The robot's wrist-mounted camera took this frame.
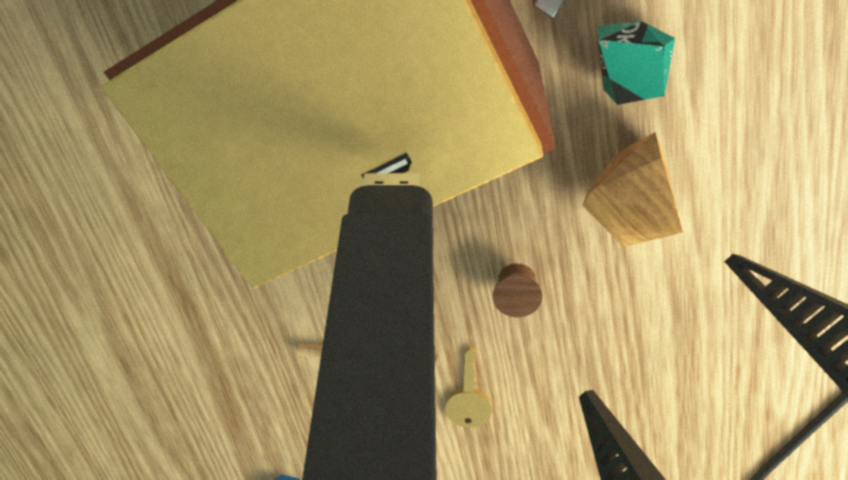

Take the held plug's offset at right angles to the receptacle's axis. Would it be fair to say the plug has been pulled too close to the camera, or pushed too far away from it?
pulled
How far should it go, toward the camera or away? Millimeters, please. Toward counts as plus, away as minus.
-2.2 mm
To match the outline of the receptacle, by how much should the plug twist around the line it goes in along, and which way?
Anticlockwise, 29.4°.
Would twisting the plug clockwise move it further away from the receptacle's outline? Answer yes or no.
Yes
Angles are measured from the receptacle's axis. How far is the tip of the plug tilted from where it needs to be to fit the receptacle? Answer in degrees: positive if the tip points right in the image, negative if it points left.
-8.6°
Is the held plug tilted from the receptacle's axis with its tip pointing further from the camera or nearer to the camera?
Nearer
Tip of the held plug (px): (392, 180)
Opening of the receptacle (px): (387, 171)
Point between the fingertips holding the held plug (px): (388, 241)
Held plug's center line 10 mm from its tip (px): (390, 203)
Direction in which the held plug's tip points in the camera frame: [0.00, -0.63, 0.77]
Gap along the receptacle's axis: 9.2 mm
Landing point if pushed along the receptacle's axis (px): (397, 166)
